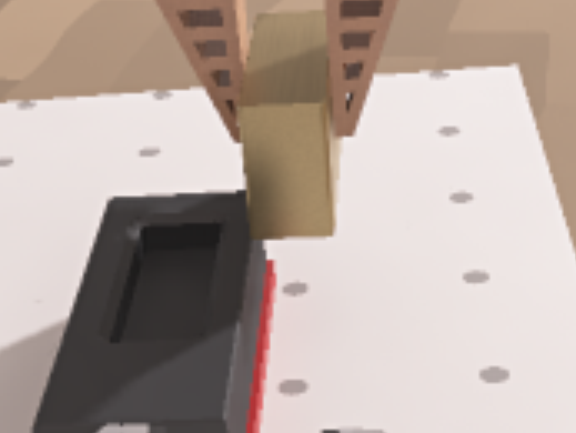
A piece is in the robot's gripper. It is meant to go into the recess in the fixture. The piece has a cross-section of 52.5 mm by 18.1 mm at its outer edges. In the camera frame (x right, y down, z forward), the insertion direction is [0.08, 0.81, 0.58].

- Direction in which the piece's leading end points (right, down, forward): [0.08, 0.80, 0.59]
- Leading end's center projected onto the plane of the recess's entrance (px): (301, 215)
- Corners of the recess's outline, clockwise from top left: (140, 218), (221, 214), (199, 333), (106, 337)
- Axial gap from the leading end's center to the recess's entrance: 8.0 mm

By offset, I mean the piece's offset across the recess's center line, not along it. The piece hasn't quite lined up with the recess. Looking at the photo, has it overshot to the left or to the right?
It has overshot to the right.

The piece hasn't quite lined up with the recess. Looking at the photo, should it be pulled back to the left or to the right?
It should be pulled back to the left.
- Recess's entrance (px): (167, 271)

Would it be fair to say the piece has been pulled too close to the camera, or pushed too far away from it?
pushed

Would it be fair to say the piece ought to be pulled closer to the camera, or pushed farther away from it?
pulled
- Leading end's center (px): (298, 183)

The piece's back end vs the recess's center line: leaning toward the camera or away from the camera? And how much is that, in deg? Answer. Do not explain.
Toward, 1 degree

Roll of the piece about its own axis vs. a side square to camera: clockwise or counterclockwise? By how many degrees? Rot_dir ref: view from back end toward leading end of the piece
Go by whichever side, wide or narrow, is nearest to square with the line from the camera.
Clockwise, 5 degrees
